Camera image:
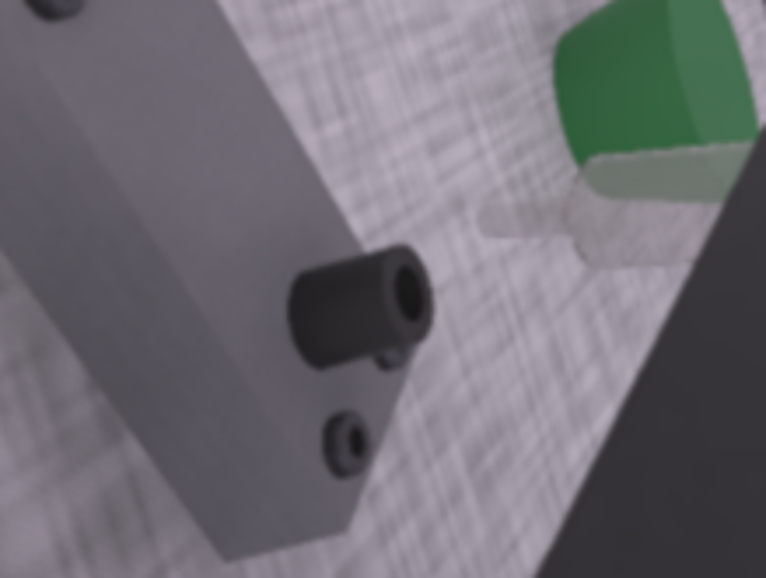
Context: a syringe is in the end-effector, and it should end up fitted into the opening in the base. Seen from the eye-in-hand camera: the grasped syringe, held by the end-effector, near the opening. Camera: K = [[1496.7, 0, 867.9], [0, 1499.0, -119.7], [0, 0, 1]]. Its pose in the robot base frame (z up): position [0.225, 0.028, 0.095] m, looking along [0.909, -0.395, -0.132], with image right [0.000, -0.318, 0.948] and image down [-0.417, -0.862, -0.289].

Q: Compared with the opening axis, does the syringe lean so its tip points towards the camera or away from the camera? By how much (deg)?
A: away, 15.6°
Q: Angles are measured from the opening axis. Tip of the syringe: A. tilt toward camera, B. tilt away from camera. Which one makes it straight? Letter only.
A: A
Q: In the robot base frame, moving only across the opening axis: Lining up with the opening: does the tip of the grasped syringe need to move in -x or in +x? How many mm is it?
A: +x, 0.6 mm
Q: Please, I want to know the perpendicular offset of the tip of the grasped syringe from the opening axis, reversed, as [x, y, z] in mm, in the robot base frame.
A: [0.6, -5.7, 0.0]
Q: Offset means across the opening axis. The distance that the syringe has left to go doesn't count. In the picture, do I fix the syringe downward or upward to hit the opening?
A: Fix it downward in the picture.
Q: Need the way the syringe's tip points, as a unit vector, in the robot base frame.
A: [0.31, -0.01, -0.95]
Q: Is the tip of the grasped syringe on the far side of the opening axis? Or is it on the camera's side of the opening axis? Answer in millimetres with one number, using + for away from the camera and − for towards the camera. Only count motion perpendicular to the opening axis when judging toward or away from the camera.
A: -3.6
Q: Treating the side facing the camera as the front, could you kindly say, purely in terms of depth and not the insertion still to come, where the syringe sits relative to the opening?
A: In front of it
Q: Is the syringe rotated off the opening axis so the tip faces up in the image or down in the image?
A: up
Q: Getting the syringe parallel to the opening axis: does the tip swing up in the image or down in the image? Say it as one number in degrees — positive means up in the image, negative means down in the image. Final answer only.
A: -9.3
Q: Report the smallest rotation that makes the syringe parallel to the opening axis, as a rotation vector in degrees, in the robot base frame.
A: [0, 18, 0]
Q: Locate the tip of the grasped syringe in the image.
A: [487, 221]
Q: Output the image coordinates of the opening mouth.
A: [409, 293]
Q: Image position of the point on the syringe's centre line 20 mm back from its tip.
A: [668, 207]
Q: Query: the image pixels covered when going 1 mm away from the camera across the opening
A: 5.2
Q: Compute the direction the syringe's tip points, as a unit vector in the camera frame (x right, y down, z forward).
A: [-0.90, 0.15, 0.41]
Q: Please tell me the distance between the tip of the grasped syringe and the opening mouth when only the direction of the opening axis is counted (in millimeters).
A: 11.0 mm
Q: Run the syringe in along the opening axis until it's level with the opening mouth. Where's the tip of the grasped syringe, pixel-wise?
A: [380, 251]
